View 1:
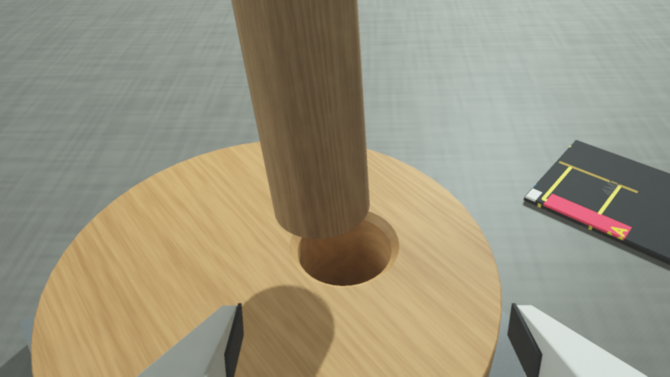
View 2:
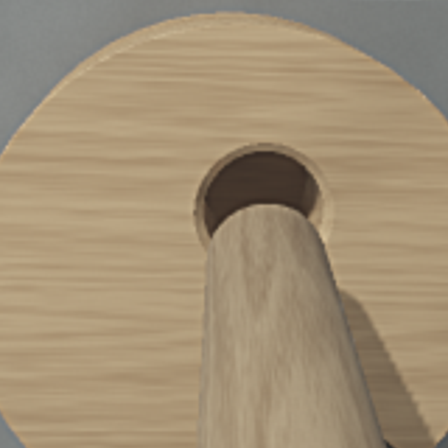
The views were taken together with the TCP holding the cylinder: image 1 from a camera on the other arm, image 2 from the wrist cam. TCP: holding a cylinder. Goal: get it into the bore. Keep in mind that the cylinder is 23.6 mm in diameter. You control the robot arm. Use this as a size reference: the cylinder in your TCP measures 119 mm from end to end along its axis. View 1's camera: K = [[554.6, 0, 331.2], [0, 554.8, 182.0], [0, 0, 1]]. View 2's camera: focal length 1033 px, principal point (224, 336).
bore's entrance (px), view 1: (344, 244)
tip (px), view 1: (321, 205)
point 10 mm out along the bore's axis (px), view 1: (342, 217)
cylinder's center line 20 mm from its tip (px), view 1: (313, 137)
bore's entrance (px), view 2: (264, 213)
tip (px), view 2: (266, 262)
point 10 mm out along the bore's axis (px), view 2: (268, 225)
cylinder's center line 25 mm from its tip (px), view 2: (271, 307)
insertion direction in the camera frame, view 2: [-0.04, -0.35, 0.93]
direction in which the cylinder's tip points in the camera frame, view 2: [0.00, -0.37, 0.93]
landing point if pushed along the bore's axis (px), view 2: (259, 239)
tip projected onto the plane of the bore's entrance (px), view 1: (325, 252)
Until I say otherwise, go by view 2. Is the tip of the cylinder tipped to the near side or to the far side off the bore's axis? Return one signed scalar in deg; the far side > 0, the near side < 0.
0
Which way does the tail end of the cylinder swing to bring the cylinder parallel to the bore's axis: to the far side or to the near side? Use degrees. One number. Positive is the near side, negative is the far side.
0
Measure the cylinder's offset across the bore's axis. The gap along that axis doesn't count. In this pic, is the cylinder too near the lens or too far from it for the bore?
Too far
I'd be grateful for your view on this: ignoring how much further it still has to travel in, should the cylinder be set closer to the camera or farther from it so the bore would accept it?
closer
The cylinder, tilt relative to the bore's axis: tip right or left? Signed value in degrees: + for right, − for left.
+3
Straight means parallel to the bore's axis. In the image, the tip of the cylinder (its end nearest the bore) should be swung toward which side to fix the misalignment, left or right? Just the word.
left
